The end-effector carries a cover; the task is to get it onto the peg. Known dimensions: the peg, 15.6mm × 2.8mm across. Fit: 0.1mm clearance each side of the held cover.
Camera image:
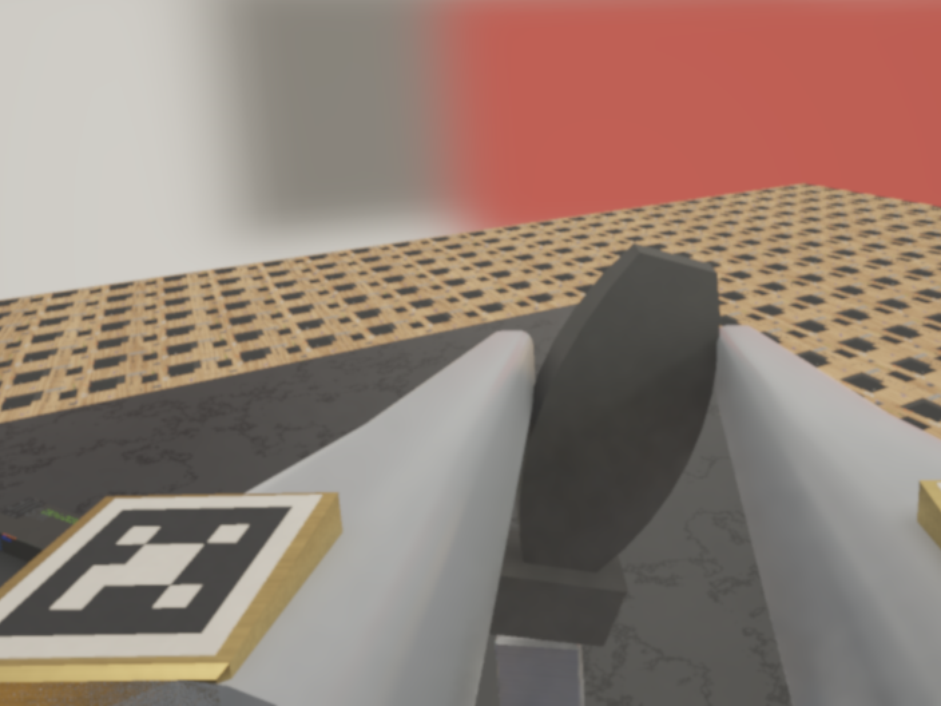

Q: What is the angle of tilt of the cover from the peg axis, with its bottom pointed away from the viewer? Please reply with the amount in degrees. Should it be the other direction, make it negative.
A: +6

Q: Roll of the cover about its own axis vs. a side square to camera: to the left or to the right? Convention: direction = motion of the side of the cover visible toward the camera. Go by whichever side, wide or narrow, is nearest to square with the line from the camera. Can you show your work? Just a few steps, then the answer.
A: Across its bottom, its midline runs from (471, 607) to (599, 622)
Square to the camera, that would run from (476, 587) to (599, 643)
So it's rolled about 23° to the right
So: right

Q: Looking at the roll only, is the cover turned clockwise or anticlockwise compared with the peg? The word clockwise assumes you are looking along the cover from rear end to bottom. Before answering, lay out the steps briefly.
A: Across its bottom, its midline runs from (471, 607) to (599, 622)
Matched to the peg, that would run from (475, 590) to (600, 640)
So it's rolled about 19° anticlockwise
So: anticlockwise

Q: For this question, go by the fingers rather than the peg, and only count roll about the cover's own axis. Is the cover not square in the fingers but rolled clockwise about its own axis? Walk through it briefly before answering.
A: Across its bottom, its midline runs from (471, 607) to (599, 622)
Square in the fingers, that would run from (473, 596) to (600, 633)
So it's rolled about 12° anticlockwise
So: no

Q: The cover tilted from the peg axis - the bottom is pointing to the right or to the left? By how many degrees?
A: 20° left
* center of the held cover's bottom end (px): (537, 615)
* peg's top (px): (538, 637)
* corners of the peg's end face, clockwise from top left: (500, 631), (578, 637), (576, 644), (498, 638)
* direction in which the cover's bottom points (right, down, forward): [-0.32, 0.91, 0.26]
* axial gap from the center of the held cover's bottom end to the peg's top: 4.7 mm
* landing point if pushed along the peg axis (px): (538, 637)
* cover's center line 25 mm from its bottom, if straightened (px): (530, 489)
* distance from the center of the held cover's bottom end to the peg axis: 0.1 mm
